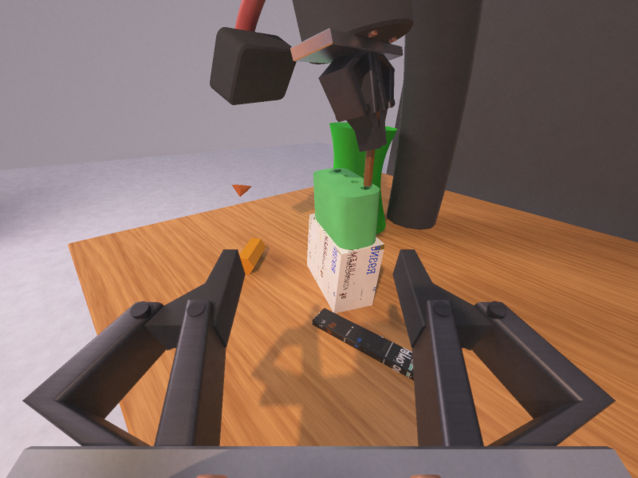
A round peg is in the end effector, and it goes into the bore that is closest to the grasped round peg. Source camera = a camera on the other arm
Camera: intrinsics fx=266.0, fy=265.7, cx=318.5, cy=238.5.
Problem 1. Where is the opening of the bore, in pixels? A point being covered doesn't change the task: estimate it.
(365, 188)

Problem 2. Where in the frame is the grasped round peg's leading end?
(367, 185)

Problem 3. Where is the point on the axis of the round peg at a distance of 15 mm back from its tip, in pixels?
(369, 165)

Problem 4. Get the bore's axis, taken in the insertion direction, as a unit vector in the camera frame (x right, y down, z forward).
[0.04, 0.86, 0.51]

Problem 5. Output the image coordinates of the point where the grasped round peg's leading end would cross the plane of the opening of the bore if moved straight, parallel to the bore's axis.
(367, 188)

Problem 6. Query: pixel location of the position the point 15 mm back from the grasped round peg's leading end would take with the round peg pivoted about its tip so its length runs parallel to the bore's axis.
(368, 165)

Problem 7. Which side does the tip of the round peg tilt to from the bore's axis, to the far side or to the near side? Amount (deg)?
1° to the far side

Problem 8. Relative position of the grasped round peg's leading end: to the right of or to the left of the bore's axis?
Right

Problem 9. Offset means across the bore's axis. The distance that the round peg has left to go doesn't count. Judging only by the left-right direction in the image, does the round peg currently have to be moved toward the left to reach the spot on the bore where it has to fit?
Yes

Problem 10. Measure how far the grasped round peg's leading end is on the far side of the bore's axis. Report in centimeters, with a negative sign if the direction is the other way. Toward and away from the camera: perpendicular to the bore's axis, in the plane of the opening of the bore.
-0.05

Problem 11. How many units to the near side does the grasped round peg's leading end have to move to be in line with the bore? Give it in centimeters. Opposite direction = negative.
-0.05
